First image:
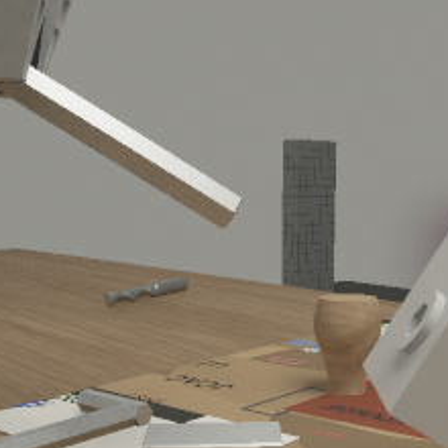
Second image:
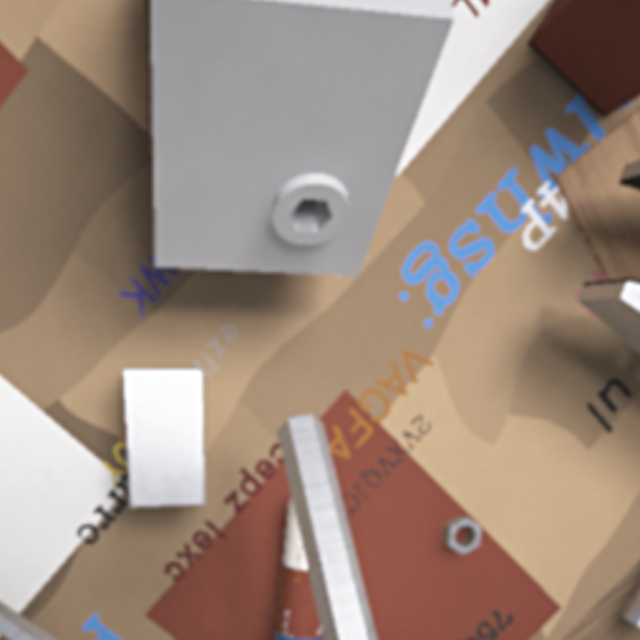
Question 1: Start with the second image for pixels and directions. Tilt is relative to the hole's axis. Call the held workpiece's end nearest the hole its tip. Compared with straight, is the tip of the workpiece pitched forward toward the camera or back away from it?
The tip is pitched forward toward the camera.

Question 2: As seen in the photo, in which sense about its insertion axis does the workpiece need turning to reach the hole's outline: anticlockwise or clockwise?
clockwise

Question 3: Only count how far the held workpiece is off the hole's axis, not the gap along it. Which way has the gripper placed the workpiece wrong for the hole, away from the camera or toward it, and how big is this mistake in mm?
Away from the camera, 0.9 mm.

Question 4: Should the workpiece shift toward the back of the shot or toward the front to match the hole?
Toward the front

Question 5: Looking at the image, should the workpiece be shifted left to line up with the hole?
No

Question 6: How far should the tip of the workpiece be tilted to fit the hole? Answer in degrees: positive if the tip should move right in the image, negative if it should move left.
+8°
